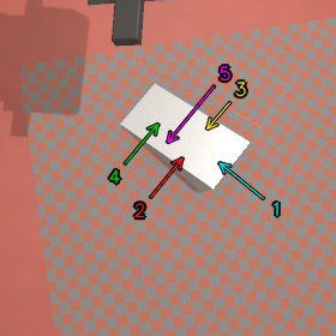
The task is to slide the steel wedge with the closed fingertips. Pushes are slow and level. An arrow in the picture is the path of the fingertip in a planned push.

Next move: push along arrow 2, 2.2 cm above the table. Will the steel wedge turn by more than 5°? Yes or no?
No

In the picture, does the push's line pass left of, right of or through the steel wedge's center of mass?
Through it

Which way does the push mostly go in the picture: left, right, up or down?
up
